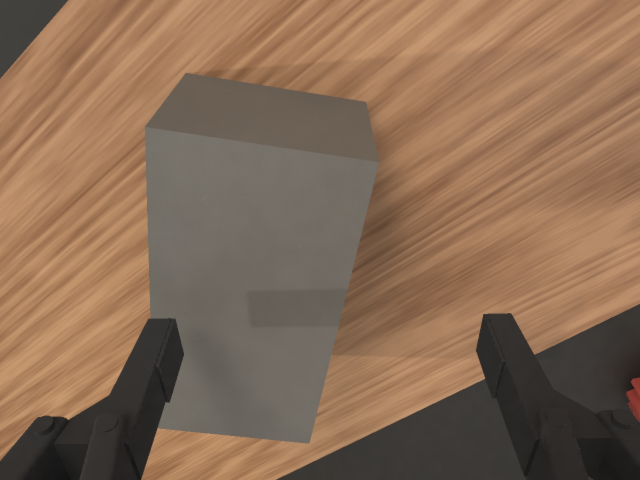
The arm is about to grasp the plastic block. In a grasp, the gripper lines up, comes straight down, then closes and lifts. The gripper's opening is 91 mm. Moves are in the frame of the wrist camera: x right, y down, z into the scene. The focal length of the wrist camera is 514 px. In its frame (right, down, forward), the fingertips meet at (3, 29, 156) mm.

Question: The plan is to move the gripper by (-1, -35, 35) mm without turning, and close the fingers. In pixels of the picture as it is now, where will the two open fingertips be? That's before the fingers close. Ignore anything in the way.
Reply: (203, 225) and (448, 221)

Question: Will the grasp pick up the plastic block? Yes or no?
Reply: No
